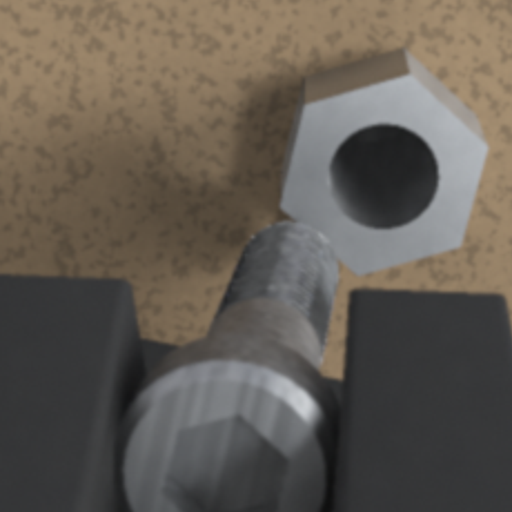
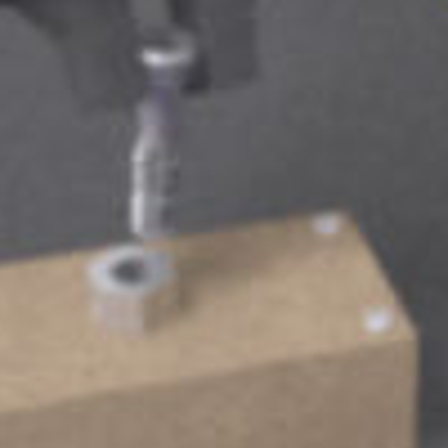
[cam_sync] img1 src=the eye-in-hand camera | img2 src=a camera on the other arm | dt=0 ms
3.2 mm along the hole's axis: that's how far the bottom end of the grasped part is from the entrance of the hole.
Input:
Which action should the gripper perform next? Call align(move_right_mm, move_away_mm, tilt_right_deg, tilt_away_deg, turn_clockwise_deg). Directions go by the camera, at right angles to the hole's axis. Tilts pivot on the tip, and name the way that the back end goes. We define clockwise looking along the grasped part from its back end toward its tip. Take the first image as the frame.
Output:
align(7.9, -6.0, 4, 5, 0)
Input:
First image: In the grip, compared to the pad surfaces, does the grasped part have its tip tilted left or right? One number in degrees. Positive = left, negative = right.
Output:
0
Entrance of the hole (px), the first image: [383, 177]
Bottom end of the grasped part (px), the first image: [289, 268]
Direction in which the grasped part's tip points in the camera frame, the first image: [0.04, -0.20, 0.98]
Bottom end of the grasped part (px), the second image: [153, 228]
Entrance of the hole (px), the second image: [132, 270]
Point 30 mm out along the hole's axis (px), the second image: [121, 131]
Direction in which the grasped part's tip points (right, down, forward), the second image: [-0.08, 0.86, 0.51]
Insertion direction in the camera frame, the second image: [0.03, 0.88, 0.47]
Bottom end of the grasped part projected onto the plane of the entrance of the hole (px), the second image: [154, 242]
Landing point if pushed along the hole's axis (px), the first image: [289, 254]
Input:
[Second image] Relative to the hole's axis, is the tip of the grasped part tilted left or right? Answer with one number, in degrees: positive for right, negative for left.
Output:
-6
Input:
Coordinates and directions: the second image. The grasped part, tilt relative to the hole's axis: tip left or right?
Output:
Left
